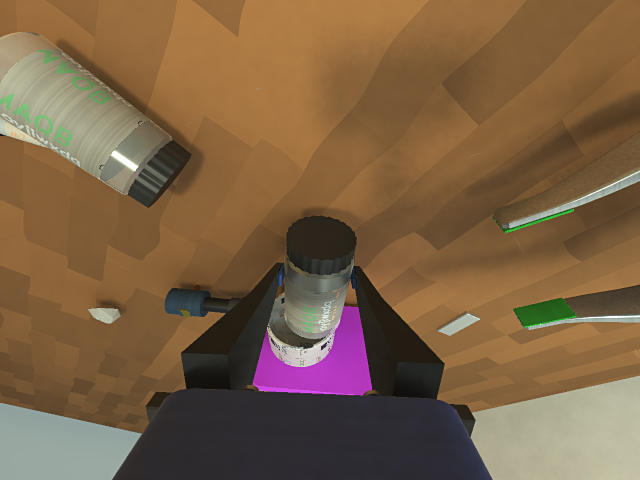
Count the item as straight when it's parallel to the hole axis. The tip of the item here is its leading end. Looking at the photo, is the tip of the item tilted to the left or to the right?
To the left.

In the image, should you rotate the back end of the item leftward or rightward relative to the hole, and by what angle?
Leftward, 2.8°

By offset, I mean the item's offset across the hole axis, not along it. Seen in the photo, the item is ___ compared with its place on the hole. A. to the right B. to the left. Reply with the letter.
A

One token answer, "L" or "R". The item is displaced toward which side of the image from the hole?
R

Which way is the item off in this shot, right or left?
It's off to the right.

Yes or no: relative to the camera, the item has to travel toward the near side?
No
